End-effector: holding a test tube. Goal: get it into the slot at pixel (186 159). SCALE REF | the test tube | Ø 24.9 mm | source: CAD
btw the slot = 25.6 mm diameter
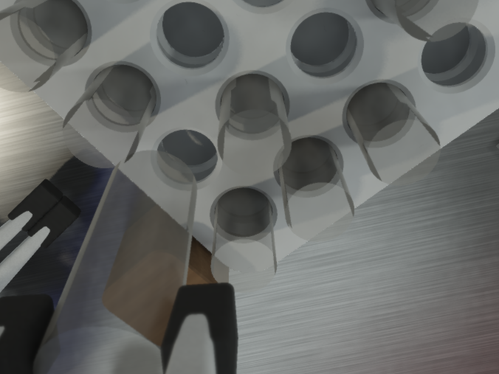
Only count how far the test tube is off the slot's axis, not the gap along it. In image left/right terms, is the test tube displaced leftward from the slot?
Yes

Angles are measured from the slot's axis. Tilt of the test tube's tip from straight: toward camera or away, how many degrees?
Toward, 2°

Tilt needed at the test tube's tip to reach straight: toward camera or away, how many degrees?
Away, 2°

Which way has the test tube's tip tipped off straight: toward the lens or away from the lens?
Toward the lens, by 2°.

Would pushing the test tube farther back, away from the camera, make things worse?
No

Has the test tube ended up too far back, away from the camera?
No
